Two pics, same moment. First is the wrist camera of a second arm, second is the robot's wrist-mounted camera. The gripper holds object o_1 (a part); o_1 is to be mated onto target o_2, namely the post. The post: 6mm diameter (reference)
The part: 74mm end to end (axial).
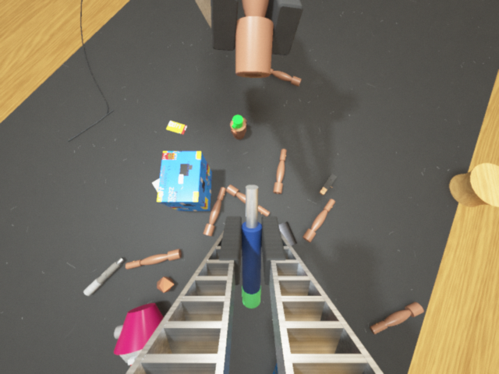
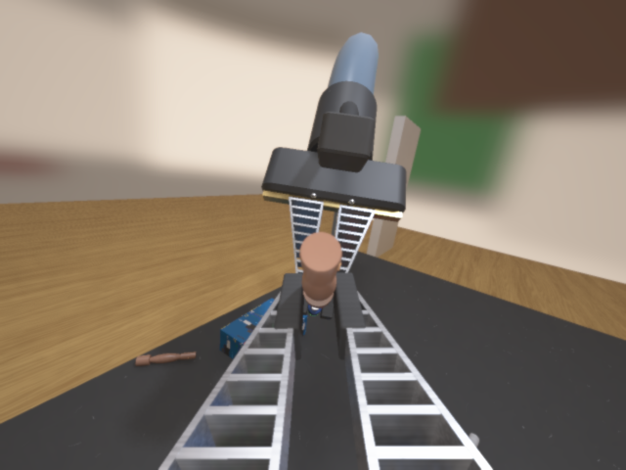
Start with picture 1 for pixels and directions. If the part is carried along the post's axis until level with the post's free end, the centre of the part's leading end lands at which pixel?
[252, 188]

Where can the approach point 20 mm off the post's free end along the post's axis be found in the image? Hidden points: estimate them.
[252, 143]

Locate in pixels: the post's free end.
[251, 187]

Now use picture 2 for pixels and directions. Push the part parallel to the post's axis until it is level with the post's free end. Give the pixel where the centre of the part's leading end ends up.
[315, 302]

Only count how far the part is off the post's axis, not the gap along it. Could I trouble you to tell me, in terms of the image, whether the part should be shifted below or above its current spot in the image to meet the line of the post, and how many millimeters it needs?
Below, 1.6 mm

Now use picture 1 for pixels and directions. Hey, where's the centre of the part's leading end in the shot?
[253, 75]

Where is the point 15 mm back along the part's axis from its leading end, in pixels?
[254, 25]

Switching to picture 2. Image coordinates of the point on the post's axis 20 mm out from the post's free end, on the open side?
[316, 302]

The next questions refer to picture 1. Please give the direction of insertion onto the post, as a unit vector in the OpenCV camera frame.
[0.00, 0.93, 0.36]

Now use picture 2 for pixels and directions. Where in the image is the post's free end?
[315, 304]

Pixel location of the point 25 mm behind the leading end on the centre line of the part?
[318, 287]

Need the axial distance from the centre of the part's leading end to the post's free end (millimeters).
45.7

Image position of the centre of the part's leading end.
[318, 294]

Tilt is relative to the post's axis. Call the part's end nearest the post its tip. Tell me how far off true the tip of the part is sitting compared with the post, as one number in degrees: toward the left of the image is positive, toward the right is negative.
-2°

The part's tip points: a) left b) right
b

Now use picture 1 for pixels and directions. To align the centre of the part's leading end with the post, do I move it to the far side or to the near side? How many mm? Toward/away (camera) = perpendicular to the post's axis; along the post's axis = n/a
1.6 mm to the far side
